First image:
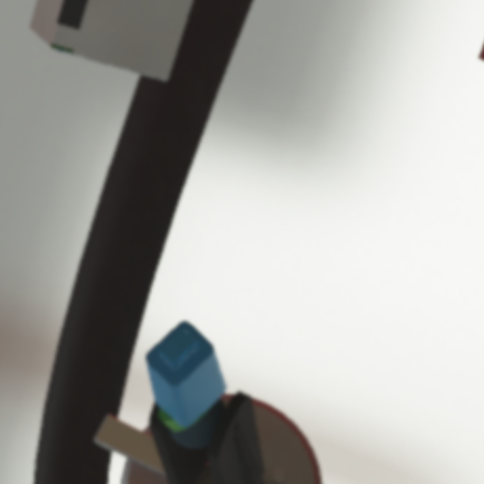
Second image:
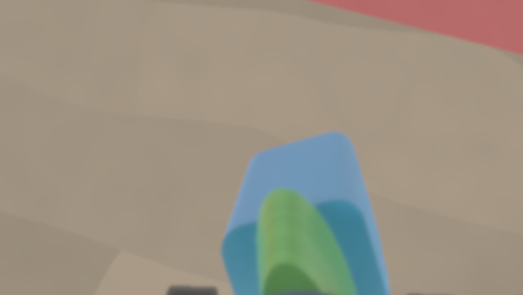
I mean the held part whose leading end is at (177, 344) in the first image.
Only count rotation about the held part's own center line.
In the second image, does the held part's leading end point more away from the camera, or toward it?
away

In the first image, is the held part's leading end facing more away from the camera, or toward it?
toward

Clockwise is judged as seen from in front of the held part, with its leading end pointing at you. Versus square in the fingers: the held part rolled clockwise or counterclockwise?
clockwise
